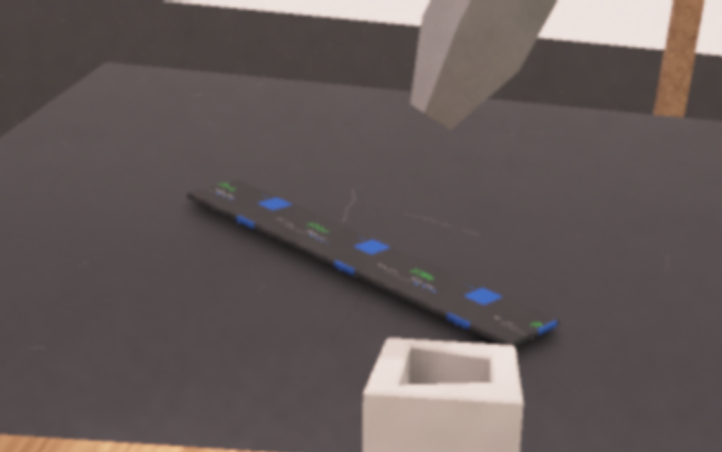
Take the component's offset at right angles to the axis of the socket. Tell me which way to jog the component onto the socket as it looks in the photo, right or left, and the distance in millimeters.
Right, 3.4 millimeters

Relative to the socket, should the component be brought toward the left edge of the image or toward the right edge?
It should be brought toward the right edge.

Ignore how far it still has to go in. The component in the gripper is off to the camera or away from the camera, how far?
To the camera, 1.7 mm.

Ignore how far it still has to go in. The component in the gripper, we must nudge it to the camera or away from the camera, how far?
Away from the camera, 1.7 mm.

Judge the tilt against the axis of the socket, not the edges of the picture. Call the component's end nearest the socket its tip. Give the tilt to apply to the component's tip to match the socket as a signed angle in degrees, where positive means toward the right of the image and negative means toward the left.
+27.7°

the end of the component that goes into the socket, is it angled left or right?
left
